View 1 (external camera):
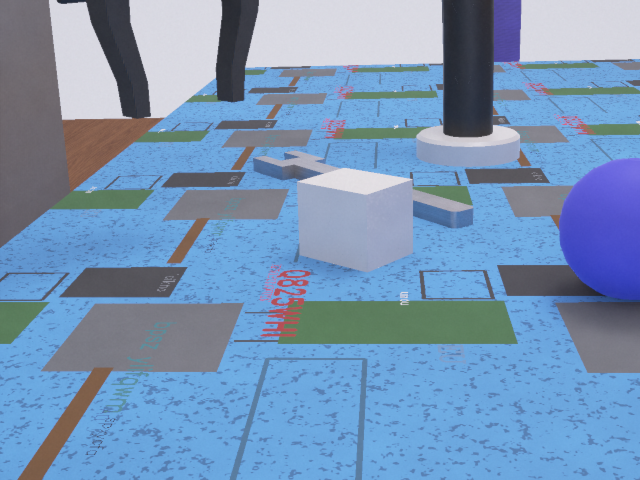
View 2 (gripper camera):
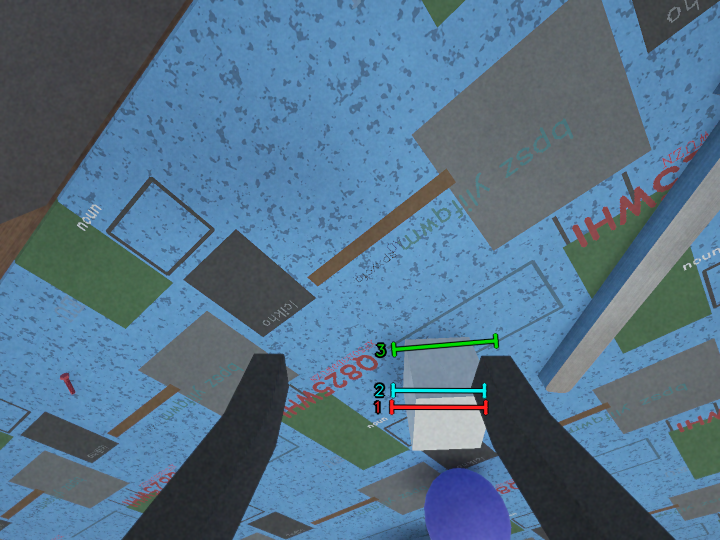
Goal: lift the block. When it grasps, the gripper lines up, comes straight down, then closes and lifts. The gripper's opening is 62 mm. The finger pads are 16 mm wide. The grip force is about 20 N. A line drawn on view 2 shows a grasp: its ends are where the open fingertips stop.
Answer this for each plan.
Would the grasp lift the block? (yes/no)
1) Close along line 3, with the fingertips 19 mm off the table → no
